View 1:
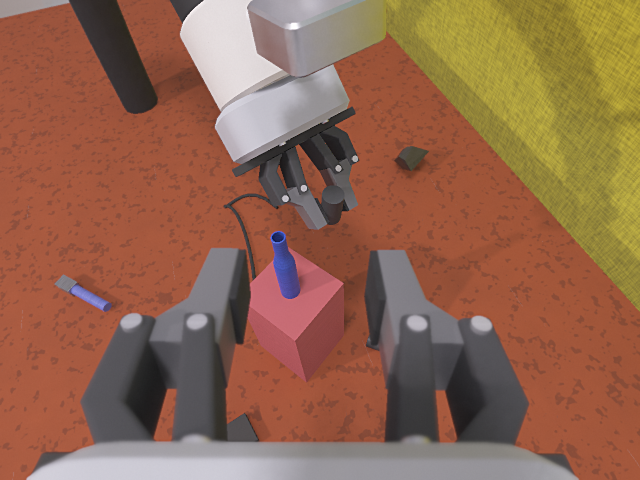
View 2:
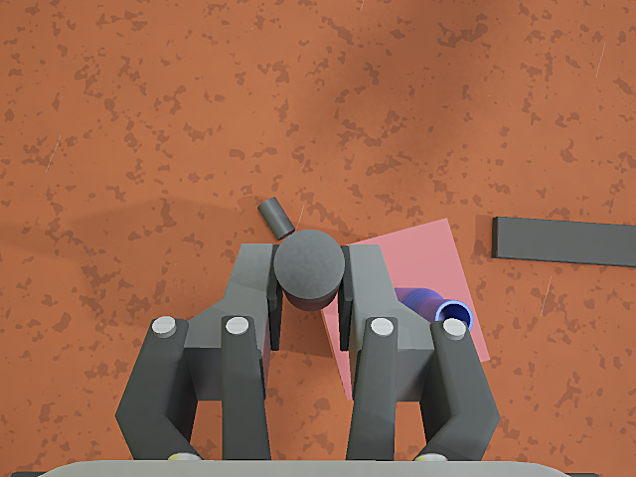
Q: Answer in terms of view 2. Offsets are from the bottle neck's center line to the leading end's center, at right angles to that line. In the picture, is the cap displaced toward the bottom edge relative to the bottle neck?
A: No
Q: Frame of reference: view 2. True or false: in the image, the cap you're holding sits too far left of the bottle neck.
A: True
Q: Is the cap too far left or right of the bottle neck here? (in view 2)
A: left
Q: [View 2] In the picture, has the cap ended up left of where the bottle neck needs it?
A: Yes
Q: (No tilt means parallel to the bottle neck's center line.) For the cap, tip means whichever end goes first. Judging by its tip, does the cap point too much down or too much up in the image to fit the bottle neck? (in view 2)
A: down
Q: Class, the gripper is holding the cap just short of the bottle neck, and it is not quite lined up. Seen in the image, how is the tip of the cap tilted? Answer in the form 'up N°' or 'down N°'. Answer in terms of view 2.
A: down 8.4°
